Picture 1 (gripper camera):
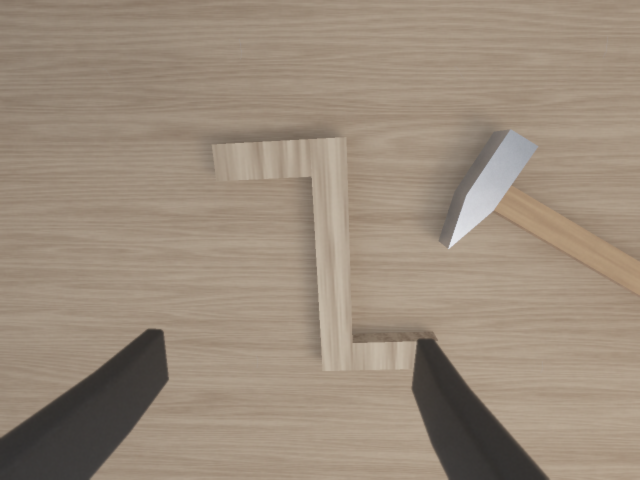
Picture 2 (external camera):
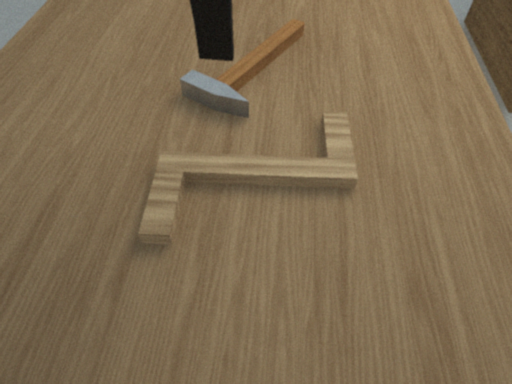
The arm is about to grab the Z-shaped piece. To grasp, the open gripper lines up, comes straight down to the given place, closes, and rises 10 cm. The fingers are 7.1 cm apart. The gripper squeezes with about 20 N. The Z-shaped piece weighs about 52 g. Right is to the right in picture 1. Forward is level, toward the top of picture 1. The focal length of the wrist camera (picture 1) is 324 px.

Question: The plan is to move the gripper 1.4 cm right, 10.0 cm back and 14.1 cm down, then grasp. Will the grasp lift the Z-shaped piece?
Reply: No
